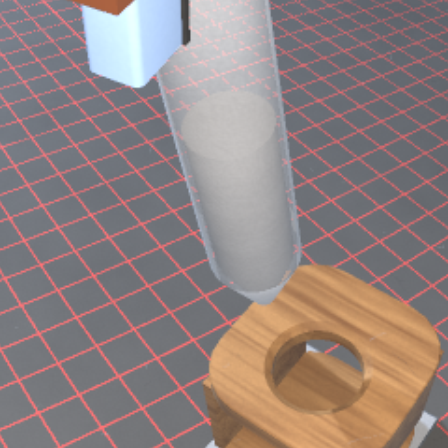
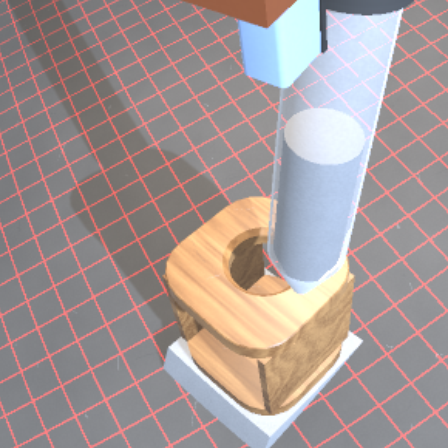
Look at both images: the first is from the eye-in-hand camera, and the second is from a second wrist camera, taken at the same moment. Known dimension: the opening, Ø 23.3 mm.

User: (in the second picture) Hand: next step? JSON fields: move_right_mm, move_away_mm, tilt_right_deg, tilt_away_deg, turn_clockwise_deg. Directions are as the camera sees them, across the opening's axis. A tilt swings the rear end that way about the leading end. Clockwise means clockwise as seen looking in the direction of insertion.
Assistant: {"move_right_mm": -11.0, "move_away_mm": 16.8, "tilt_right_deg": -5, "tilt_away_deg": 0, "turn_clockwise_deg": 0}
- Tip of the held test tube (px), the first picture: [264, 296]
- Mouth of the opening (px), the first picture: [318, 366]
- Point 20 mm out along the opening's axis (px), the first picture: [321, 326]
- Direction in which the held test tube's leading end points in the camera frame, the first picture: [0.13, 0.75, 0.65]
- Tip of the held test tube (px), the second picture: [301, 286]
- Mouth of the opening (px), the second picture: [264, 260]
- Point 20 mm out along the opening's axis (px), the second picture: [261, 223]
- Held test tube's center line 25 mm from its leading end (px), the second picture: [308, 236]
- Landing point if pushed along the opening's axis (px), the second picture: [301, 304]
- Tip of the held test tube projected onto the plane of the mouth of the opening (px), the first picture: [265, 317]
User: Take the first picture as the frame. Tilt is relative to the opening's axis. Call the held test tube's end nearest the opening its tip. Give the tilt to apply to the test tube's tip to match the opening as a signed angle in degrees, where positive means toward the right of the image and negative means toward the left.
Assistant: -5°
